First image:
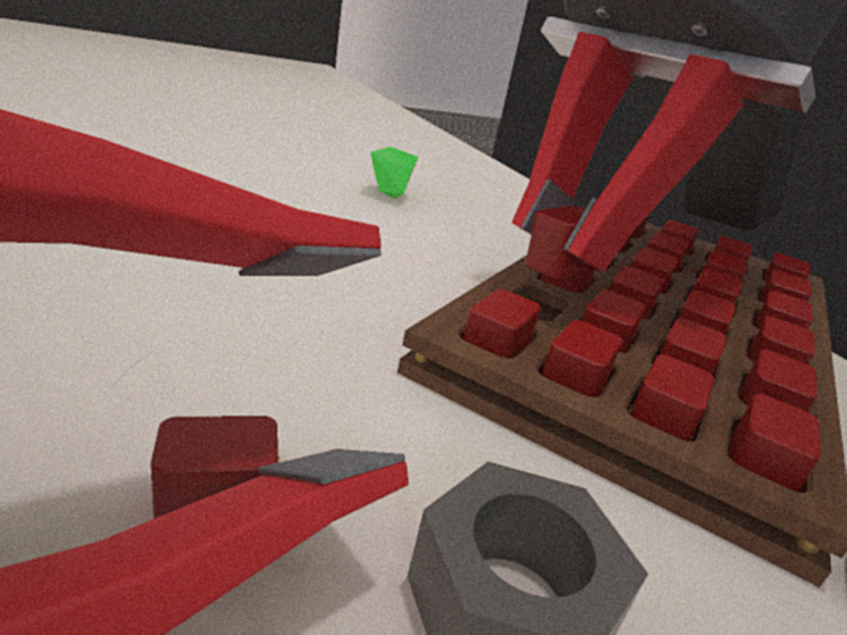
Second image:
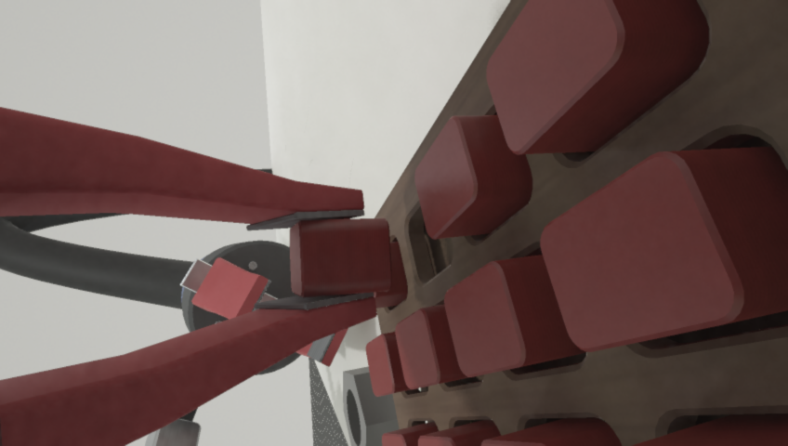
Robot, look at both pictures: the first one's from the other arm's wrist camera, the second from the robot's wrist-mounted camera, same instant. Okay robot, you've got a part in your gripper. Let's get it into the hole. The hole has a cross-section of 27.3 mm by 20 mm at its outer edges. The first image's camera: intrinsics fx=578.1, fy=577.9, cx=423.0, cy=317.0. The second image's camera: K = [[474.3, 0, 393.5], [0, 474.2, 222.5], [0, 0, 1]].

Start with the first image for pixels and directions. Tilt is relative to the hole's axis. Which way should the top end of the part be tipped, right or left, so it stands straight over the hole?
It should be tipped right.
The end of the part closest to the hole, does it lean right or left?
It leans right.
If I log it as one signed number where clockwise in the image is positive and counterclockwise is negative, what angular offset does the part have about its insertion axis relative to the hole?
16.9°
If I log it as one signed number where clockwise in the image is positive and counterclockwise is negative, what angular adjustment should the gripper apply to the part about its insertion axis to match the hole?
-16.9°
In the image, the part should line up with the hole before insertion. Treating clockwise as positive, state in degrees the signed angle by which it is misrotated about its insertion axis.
+16.9°
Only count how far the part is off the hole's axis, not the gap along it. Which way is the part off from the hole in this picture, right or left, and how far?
Right, 4.0 mm
